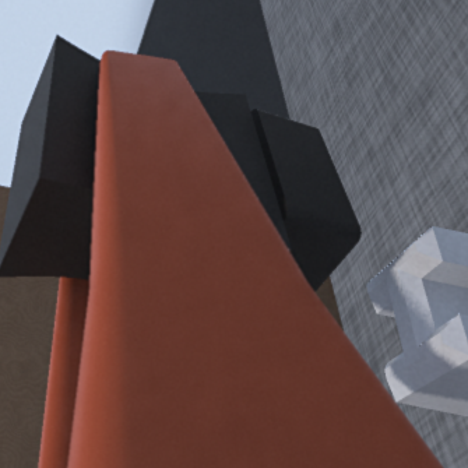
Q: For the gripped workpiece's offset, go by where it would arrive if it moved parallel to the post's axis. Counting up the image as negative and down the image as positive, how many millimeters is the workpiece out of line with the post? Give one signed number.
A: -9 mm
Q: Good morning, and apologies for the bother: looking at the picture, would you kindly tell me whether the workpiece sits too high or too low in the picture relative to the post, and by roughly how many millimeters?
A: Too high, by 9 mm
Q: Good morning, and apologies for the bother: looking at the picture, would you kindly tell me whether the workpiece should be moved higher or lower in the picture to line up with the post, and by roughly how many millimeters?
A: Lower, by 9 mm
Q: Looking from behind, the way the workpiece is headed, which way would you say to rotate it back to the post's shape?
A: Clockwise.
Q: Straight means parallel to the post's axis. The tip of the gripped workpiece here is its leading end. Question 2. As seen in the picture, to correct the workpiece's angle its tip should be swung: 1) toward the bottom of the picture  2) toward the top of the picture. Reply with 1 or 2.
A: 2
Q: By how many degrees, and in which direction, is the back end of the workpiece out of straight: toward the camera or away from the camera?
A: 7°, toward the camera
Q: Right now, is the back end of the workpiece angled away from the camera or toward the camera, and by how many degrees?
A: Toward the camera, 7 degrees
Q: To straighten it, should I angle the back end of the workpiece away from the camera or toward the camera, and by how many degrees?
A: Away from the camera, 7 degrees
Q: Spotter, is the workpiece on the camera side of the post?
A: No
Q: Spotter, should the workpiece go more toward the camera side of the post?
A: Yes
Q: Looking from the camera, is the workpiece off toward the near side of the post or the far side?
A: Far side
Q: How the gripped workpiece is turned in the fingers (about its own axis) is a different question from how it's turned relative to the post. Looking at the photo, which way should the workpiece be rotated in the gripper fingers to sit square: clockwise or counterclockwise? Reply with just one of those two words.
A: counterclockwise
